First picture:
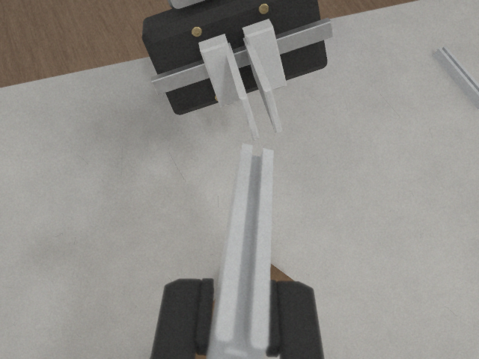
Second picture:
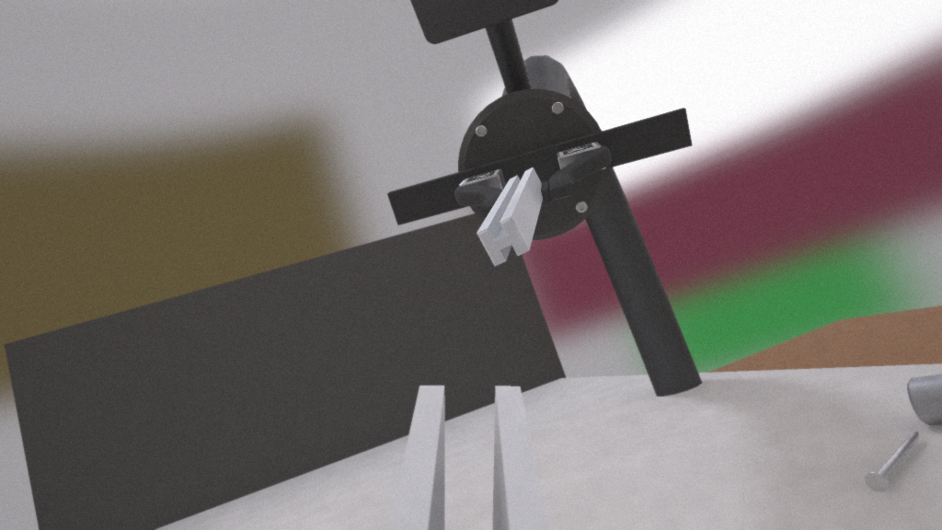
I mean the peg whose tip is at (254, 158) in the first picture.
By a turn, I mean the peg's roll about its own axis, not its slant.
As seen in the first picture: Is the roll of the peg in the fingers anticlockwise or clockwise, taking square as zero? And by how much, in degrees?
12° clockwise
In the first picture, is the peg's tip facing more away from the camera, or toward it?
Away
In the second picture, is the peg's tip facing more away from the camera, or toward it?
Toward
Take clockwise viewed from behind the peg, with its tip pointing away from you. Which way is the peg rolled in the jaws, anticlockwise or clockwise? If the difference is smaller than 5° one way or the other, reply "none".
Clockwise
